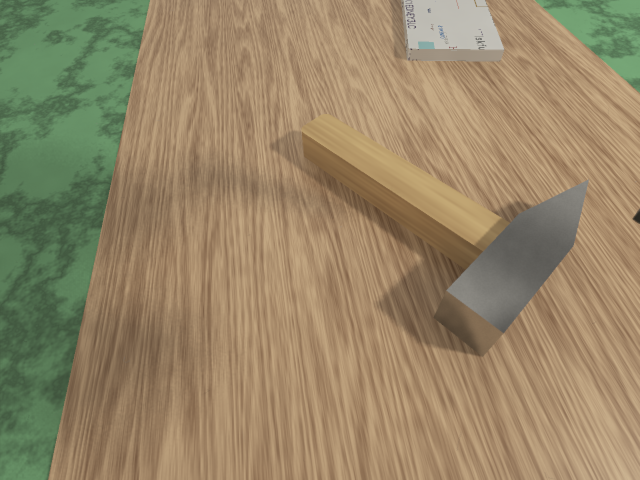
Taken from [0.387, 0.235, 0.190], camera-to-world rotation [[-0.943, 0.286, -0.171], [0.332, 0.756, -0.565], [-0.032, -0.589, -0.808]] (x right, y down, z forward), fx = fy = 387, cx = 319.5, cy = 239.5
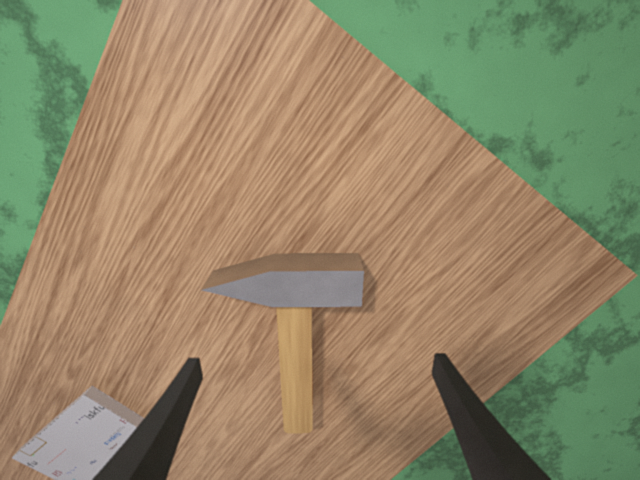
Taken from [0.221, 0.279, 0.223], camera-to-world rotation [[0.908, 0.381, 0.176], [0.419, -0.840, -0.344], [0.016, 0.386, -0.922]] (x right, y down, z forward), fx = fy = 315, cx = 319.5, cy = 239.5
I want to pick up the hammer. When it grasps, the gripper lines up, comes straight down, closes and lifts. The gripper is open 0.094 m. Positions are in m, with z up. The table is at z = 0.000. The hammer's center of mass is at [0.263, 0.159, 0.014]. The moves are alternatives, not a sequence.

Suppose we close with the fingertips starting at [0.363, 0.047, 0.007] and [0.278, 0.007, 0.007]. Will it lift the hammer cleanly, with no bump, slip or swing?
No

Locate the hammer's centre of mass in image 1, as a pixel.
[504, 259]

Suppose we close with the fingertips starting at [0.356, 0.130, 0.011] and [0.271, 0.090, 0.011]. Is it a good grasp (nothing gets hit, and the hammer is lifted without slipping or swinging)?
No.

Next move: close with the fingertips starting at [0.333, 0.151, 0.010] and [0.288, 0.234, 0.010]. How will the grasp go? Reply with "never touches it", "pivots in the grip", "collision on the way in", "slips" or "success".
never touches it

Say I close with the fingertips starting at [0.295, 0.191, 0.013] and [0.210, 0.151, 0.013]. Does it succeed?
No.

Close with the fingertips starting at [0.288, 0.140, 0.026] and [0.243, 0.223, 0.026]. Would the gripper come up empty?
No

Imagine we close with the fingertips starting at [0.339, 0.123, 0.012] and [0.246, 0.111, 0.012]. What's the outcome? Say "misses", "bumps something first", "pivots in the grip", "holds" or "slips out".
pivots in the grip

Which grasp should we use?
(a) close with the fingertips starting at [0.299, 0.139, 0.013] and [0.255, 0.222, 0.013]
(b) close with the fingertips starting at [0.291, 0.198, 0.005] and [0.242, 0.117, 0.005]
(a)
